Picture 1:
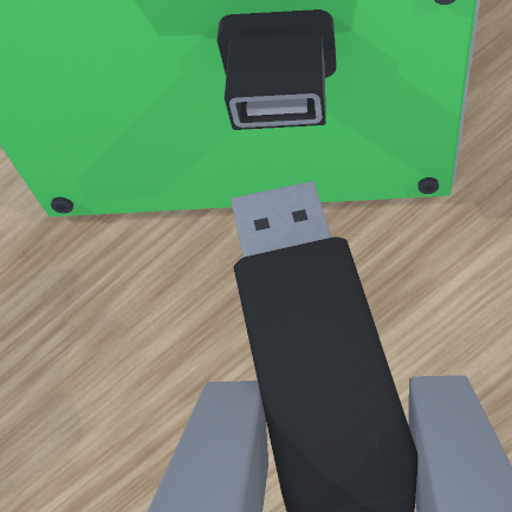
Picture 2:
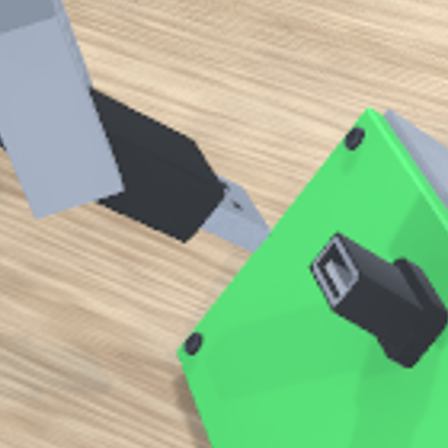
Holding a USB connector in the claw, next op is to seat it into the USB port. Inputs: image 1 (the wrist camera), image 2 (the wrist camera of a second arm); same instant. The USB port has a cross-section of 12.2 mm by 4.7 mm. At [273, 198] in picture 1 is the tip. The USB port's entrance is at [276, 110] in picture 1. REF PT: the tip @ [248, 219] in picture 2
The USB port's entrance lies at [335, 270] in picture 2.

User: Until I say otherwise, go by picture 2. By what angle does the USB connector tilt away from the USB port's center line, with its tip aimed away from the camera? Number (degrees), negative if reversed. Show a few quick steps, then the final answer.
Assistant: If it were straight, the USB connector would be seen about 64° from end-on
It's seen about 52° from end-on
Its tail end leans 64 - 52 = 12° toward the camera, so its tip points away from the camera
Answer: 12
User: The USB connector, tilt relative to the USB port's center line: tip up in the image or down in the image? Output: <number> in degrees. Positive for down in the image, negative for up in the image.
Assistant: -4
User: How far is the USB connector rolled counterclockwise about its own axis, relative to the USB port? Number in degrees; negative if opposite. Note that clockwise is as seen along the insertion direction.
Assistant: -3
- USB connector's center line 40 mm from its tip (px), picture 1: [347, 472]
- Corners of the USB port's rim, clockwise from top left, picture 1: [234, 102], [313, 97], [316, 119], [240, 123]
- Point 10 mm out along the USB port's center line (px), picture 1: [274, 159]
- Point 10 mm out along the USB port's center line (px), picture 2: [285, 241]
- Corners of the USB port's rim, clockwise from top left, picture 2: [334, 241], [354, 278], [336, 301], [316, 264]
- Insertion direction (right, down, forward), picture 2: [0.70, 0.42, 0.58]
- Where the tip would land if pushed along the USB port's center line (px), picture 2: [335, 270]
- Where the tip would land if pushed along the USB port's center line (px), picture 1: [276, 110]
